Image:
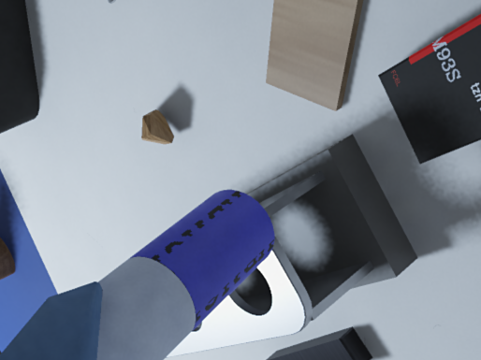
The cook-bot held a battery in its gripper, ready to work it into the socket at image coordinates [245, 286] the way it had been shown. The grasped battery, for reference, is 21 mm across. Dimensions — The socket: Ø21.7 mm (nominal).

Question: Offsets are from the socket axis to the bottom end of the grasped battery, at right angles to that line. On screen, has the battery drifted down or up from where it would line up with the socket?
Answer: Up
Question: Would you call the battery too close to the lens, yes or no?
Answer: Yes
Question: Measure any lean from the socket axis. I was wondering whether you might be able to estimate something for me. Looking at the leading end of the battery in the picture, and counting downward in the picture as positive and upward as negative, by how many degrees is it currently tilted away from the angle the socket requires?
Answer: -5.6°
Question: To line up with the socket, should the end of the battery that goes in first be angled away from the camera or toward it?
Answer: toward
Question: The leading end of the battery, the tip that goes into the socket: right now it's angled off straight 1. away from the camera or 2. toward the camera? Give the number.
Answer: 1
